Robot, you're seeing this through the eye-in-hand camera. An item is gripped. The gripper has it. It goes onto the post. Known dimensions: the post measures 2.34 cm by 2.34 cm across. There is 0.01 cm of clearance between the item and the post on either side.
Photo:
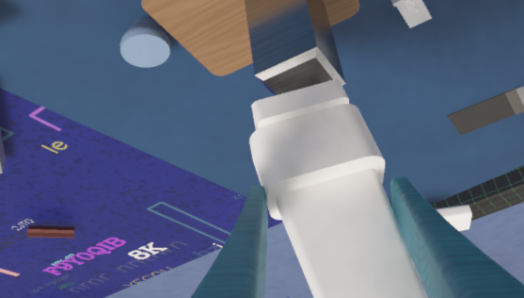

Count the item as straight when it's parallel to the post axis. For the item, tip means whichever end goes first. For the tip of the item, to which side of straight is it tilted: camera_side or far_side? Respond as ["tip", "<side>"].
["tip", "far_side"]
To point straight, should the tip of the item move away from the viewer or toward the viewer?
toward
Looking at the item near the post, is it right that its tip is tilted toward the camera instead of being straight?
No
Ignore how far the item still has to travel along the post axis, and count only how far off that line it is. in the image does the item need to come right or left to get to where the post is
right
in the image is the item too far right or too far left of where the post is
too far left
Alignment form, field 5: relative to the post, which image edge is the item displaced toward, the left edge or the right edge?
Left edge
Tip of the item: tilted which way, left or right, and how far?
9° to the left
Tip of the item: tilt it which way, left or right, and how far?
9° to the right
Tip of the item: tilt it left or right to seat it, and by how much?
Right by 9°
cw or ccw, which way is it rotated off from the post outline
cw
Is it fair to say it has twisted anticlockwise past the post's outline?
No
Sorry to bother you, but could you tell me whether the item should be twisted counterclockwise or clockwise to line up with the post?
Counterclockwise
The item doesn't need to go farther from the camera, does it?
No, it doesn't.
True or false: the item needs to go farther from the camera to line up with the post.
False
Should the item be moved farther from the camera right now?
No
